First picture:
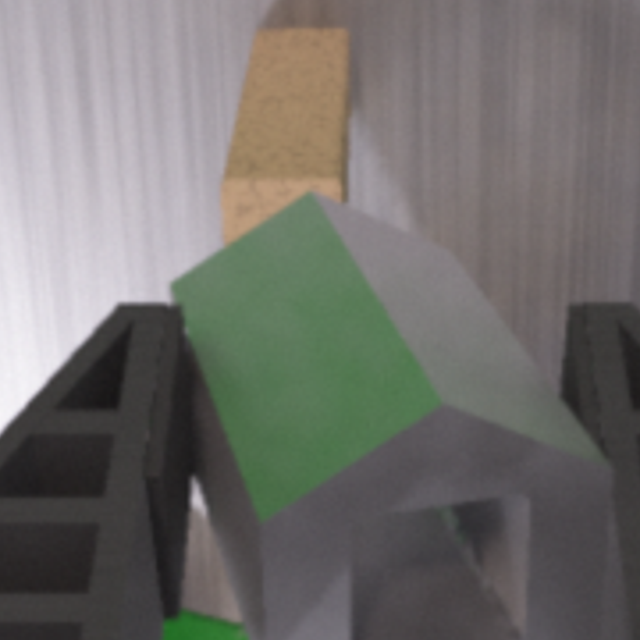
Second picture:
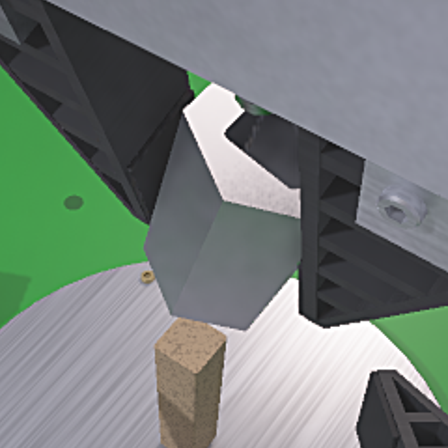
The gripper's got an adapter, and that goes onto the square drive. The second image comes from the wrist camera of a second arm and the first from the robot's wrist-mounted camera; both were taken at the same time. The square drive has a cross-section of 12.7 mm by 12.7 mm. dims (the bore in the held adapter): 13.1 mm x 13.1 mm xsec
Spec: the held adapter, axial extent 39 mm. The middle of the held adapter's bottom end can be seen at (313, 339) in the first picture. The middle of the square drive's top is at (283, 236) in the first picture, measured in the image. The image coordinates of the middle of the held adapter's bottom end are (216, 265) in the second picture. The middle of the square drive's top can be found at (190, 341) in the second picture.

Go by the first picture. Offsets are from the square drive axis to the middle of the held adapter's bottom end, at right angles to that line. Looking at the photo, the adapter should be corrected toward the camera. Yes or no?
No
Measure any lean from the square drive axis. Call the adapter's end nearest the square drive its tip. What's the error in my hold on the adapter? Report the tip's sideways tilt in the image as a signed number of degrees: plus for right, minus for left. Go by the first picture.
-15°
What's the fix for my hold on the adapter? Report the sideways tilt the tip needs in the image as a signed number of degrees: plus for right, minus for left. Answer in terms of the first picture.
15°
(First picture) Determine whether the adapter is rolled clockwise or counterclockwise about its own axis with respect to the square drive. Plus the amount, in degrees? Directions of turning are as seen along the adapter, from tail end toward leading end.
1° clockwise
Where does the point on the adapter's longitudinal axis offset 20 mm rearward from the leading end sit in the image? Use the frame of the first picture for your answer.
(370, 450)
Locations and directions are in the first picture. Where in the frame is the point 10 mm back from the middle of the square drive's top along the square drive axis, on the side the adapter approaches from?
(278, 274)
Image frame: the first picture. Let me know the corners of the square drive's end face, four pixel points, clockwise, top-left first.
(219, 180), (341, 178), (344, 289), (226, 291)
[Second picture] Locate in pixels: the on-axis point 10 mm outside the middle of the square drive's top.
(191, 317)
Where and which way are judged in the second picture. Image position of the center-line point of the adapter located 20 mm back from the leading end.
(245, 209)
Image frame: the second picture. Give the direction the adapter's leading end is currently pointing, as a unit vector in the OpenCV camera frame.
[-0.18, 0.30, 0.94]
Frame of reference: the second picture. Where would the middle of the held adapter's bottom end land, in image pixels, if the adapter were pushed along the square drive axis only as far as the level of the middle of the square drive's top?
(210, 344)
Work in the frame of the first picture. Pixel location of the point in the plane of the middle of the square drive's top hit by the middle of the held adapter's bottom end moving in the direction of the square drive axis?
(322, 216)
